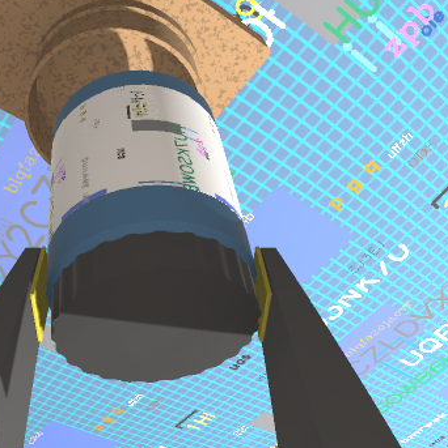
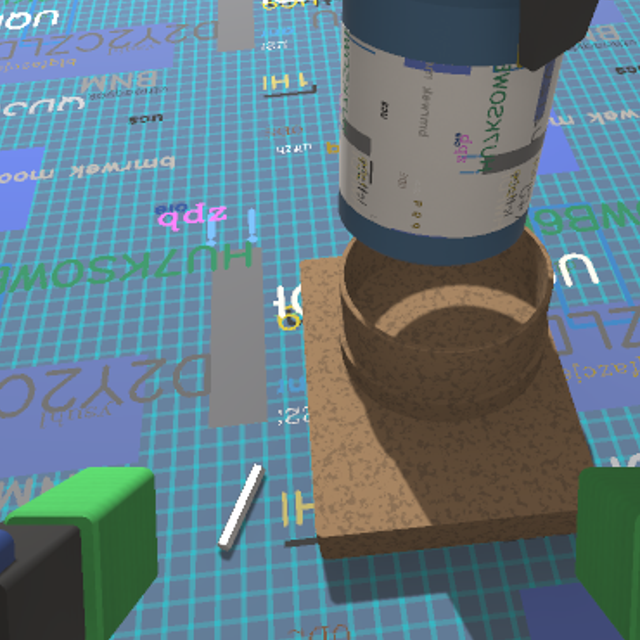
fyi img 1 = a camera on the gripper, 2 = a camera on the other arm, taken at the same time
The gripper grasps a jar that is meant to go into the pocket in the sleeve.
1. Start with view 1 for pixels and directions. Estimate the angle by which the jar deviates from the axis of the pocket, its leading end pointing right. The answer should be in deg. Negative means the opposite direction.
-4
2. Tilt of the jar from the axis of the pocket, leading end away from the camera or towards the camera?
towards
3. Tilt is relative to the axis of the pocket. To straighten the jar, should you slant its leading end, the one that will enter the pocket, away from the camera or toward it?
away
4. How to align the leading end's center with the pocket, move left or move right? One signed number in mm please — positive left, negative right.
8
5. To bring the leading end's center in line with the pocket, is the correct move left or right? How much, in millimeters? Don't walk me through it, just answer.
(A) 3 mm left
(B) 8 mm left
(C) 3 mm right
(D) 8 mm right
B
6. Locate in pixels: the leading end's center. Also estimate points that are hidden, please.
(134, 136)
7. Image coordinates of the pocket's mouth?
(113, 114)
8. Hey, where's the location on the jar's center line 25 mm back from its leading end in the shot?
(139, 179)
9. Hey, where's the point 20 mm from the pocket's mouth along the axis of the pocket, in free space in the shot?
(112, 137)
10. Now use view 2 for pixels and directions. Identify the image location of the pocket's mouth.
(445, 269)
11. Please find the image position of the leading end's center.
(430, 215)
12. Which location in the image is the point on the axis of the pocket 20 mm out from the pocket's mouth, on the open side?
(447, 225)
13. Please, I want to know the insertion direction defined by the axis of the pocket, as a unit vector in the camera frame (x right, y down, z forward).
[0.04, 0.59, 0.81]
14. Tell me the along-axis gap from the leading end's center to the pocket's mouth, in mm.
19
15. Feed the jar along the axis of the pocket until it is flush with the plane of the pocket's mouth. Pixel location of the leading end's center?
(429, 256)
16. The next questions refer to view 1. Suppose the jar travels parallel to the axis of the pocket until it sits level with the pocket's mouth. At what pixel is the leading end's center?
(134, 114)
